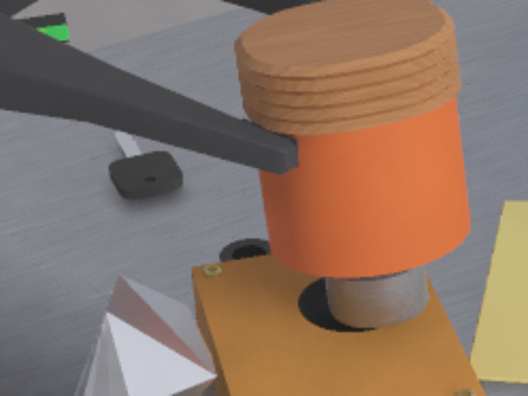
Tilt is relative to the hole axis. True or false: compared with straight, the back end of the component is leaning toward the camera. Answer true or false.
false
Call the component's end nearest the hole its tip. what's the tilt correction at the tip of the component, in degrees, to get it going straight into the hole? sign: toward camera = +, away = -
-7°
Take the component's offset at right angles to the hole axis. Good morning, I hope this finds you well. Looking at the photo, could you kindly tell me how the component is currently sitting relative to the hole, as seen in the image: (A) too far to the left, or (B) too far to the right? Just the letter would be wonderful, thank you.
B
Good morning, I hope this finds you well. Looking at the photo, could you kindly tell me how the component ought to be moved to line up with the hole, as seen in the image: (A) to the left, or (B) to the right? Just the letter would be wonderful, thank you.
A
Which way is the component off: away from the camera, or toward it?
toward
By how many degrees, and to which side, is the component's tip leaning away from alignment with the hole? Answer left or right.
4 degrees, right
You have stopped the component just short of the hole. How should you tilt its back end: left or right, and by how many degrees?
Right, 4°
